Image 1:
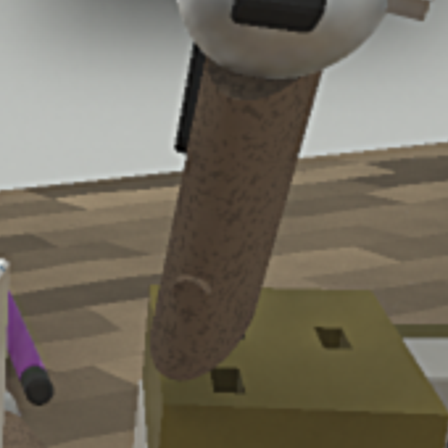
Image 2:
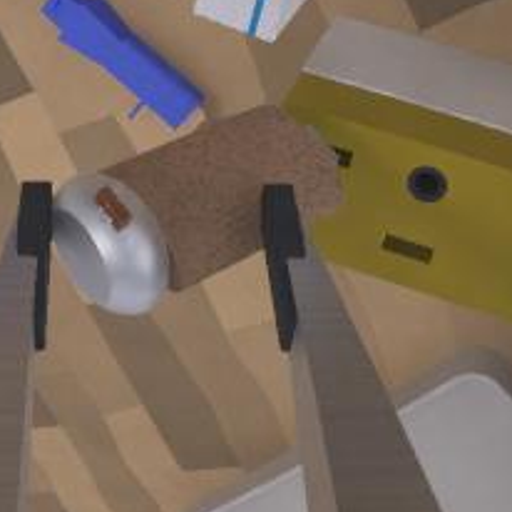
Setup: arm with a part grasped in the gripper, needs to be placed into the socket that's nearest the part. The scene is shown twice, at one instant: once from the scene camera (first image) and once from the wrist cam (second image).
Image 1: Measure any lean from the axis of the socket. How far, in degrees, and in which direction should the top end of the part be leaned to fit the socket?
6° to the left
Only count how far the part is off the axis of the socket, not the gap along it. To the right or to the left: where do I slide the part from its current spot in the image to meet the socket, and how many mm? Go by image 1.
To the right, 4.7 mm
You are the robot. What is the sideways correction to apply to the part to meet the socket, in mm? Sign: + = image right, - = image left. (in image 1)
+4.7 mm
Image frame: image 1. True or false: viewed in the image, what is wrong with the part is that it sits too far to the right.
False
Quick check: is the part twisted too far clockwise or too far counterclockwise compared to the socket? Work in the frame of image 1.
clockwise
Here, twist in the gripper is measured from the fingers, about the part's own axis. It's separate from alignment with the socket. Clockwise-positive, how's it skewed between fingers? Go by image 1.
+19°
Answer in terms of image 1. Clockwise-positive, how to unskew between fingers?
-19°
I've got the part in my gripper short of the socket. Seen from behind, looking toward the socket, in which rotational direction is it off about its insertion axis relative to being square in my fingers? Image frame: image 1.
Clockwise
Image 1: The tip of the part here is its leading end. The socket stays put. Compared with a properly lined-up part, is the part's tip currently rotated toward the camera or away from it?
The tip is rotated 28° away from the camera.
